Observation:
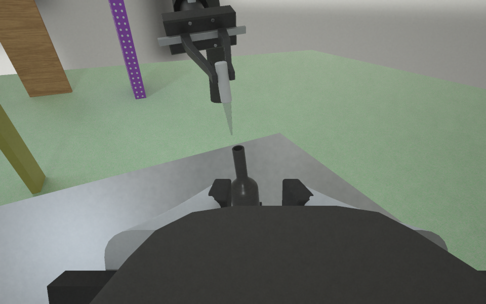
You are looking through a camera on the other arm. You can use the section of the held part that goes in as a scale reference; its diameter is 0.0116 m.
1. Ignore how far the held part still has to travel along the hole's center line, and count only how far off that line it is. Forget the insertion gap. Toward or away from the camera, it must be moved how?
Toward the camera
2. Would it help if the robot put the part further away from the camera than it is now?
No
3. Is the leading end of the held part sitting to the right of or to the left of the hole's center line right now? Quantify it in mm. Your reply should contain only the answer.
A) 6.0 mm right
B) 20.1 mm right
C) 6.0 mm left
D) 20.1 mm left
C
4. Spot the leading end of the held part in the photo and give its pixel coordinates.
(231, 134)
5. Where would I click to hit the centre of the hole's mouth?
(238, 148)
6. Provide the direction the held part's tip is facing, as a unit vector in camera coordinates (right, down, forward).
[0.11, 0.83, 0.54]
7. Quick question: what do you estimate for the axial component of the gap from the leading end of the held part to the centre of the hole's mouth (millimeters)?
11.3 mm
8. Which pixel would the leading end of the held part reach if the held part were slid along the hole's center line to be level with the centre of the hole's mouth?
(232, 141)
